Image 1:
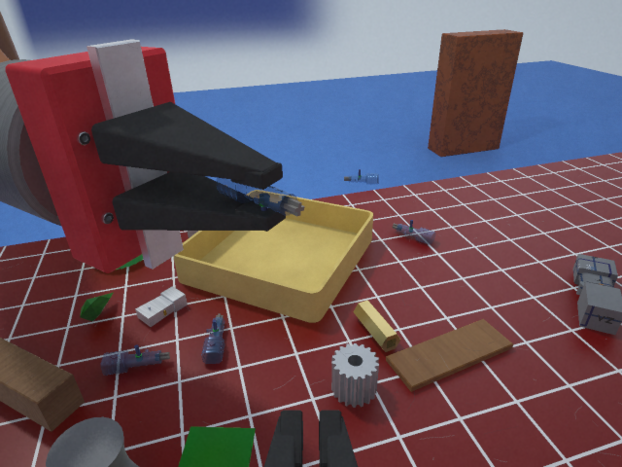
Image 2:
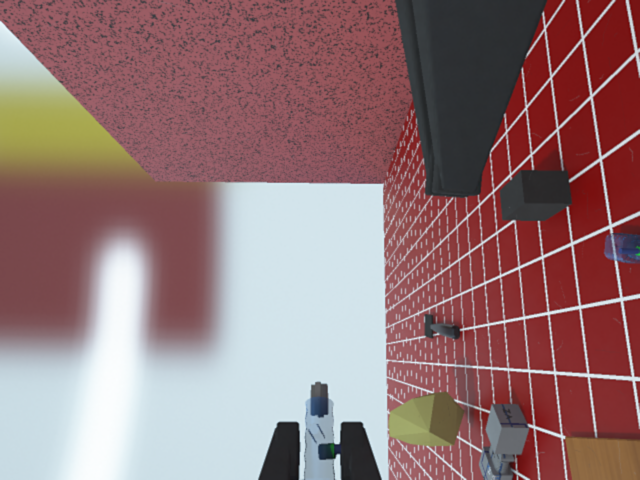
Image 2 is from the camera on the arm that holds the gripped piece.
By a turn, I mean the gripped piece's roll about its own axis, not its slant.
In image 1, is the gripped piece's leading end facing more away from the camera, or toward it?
toward
